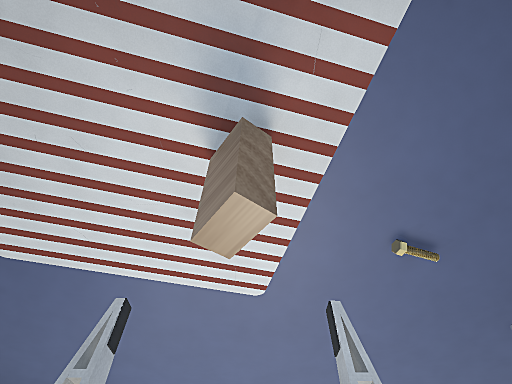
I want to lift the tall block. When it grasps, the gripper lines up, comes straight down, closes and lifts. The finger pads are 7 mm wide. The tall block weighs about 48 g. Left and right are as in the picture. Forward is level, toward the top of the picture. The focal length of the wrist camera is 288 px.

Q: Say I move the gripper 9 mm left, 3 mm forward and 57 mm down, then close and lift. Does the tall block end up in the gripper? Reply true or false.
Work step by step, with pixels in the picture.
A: Open fingertips: (148, 203) and (291, 205)
Their height above the table: 62 mm
Way in: clear.
The fingers overlap it by 17 mm from their tips.
Width at the pads: 36 mm
Once gripped, the pads press on it about 10° from head-on.
Weight: about 48 g
Center of mass: (236, 181), 1 mm horizontally from the middle of where it's gripped
The pads can hold that.
Answer: true
